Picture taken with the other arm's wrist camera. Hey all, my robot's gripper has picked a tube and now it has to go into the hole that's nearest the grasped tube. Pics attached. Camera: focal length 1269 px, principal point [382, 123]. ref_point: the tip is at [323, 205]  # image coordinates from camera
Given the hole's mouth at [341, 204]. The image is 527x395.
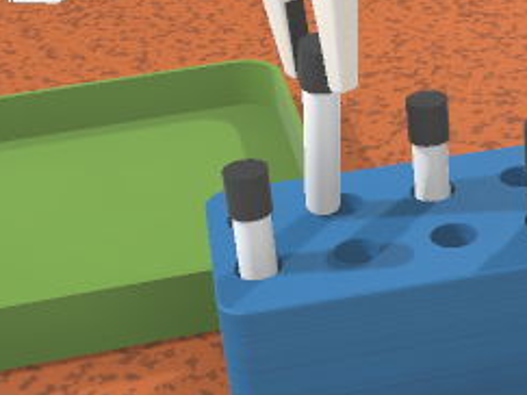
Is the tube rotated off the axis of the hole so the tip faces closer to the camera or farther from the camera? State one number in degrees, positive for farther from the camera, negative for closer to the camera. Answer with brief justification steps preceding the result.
If it were straight, the tube would be seen about 61° from end-on
It's seen about 55° from end-on
Its back end leans 61 - 55 = 6° closer to the camera, so its tip points farther from the camera
=> +6

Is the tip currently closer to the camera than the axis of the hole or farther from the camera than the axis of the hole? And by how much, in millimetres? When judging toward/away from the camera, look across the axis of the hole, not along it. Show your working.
Tip at [323, 205], hole at [341, 204]
Gap along the axis ≈ 2.1 mm
Pushed straight in, it lands at [323, 212]
Its miss has a component of 6.3 px closer to the camera
Scale that way ≈ 1.85 px/mm
Offset = 6.3 / 1.85 = 3.4 mm
=> 3.4 mm closer

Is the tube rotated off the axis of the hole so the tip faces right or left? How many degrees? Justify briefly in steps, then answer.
Tip at [323, 205]
30 mm back along its center line: [321, 106]
If it were straight, that would be at [311, 100]
The difference has a component of 9.4 px right
At about 4.03 px/mm, that's 9.4 / 4.03 = 2.3 mm
Its back end leans asin(2.3 / 30) = 4° that way, so its tip points left
=> 4° left
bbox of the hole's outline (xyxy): [319, 193, 364, 215]
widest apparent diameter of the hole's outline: 46 px
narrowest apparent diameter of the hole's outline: 22 px
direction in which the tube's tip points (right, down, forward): [-0.01, 0.85, 0.52]
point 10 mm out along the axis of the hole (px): [338, 170]
